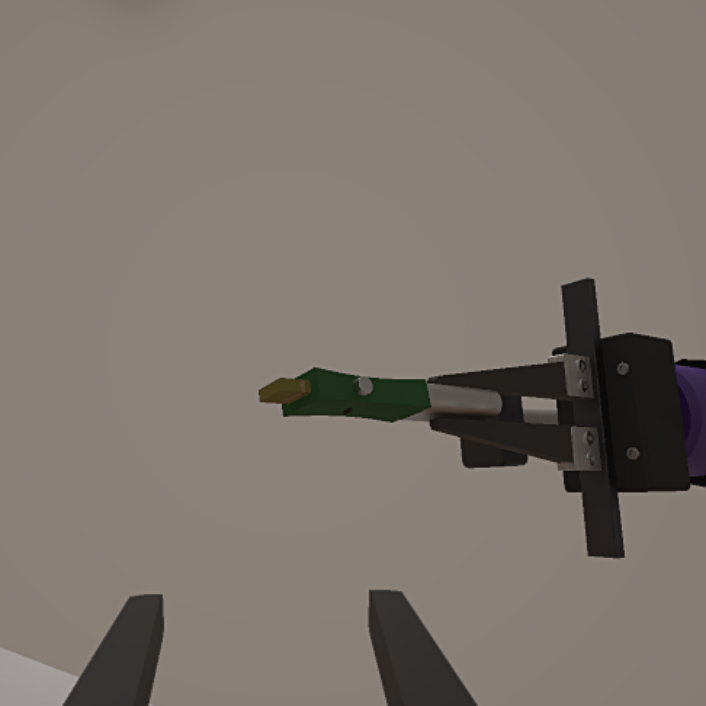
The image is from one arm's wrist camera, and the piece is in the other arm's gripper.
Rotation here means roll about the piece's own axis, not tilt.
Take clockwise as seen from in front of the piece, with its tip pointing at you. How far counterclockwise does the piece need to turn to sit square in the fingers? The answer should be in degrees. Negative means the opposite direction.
-10.4

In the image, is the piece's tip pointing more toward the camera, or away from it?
toward

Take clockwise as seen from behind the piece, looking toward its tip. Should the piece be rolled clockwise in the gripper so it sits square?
no
